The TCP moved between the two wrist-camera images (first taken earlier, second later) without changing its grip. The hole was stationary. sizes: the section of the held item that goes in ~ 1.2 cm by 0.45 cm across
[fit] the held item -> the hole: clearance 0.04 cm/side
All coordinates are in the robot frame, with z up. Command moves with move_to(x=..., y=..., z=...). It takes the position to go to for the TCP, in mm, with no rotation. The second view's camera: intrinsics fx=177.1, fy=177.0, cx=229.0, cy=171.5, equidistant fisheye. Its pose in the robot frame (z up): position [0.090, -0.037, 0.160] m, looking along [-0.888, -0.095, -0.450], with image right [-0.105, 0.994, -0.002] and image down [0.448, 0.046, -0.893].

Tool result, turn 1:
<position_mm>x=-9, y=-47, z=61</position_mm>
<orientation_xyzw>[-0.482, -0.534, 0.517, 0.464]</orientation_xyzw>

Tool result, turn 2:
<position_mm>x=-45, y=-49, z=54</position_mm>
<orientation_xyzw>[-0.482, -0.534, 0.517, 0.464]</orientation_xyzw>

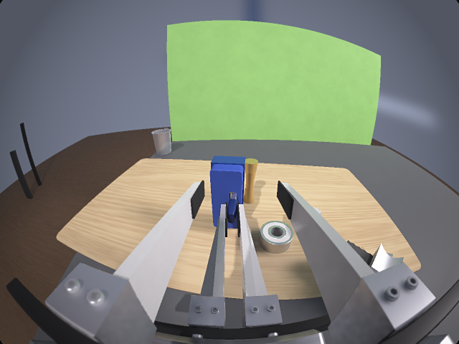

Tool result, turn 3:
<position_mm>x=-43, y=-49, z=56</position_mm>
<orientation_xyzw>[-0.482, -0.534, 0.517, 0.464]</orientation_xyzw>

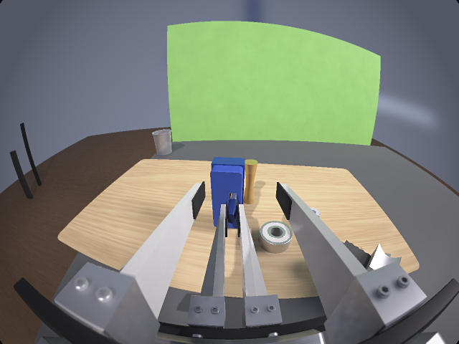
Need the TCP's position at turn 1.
x=-9, y=-47, z=61
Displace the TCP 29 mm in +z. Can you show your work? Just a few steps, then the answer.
Now at x=-43, y=-49, z=56
Move by x=0, y=0, z=29
x: -43 + 0 = -43
y: -49 + 0 = -49
z: 56 + 29 = 85
Final answer: move_to(x=-43, y=-49, z=85)
